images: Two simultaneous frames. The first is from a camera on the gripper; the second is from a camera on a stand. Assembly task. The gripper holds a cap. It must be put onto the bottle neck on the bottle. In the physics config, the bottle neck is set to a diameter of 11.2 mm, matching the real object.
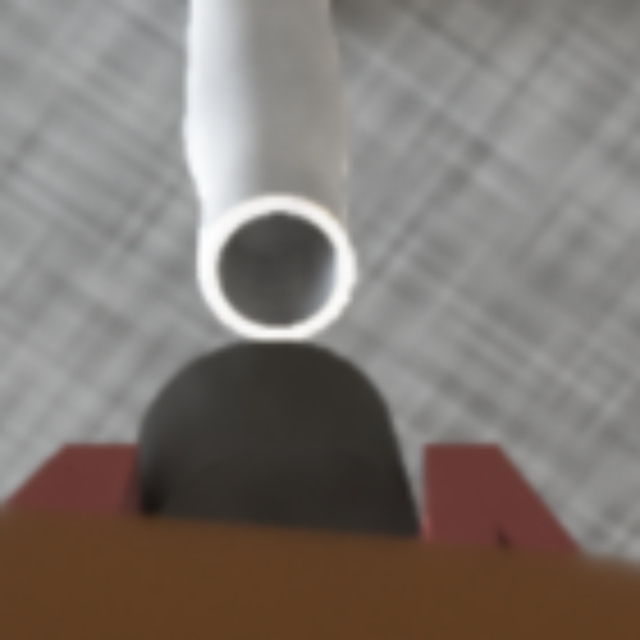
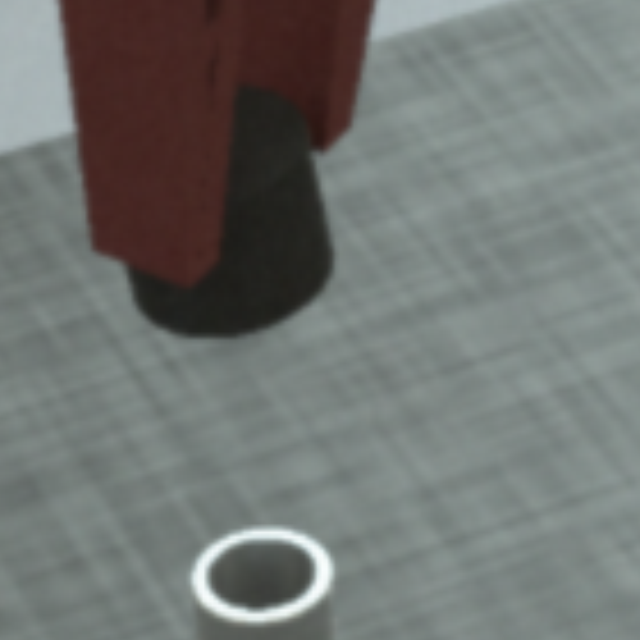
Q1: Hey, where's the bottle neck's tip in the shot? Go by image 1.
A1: (278, 270)

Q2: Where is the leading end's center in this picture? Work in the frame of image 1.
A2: (265, 452)

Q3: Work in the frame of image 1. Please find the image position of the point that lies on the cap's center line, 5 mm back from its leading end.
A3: (273, 495)

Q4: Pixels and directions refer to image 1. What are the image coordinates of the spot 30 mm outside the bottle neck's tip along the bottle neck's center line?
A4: (290, 441)

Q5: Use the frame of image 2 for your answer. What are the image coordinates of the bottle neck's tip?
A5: (261, 573)

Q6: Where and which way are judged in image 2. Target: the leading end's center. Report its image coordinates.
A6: (234, 275)

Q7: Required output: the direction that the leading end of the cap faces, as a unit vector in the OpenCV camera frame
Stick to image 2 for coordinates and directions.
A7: [0.15, 0.83, 0.54]

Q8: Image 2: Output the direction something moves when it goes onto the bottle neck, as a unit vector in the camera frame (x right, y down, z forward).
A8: [0.03, 0.85, 0.53]

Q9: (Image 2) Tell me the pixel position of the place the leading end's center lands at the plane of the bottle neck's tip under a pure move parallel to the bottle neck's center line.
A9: (257, 558)

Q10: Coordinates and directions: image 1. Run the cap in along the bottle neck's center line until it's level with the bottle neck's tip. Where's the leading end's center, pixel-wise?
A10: (258, 287)

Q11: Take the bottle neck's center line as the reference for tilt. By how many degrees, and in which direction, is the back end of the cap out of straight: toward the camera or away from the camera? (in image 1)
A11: 6°, away from the camera

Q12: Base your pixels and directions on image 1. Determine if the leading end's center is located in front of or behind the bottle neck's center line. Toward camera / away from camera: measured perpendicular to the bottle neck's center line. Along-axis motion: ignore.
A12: Behind

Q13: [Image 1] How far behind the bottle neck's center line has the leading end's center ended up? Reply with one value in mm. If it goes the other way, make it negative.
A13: 1.2

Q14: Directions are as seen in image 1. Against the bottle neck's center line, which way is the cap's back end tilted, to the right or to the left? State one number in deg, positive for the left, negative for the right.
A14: -4

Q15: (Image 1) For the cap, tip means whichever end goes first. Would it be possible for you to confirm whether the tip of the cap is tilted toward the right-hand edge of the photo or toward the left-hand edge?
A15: It is tilted toward the left-hand edge.

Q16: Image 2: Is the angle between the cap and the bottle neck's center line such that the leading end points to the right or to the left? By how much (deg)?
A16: 7 degrees right

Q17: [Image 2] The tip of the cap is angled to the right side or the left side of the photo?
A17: It is angled to the right side.

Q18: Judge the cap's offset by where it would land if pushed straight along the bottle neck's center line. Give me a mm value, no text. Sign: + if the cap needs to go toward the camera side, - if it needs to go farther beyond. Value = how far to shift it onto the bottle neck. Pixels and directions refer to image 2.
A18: 1.9

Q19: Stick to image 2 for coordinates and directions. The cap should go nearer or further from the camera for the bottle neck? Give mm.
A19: Nearer, 1.9 mm.

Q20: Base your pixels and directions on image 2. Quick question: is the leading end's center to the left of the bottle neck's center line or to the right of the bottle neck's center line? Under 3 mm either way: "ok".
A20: ok
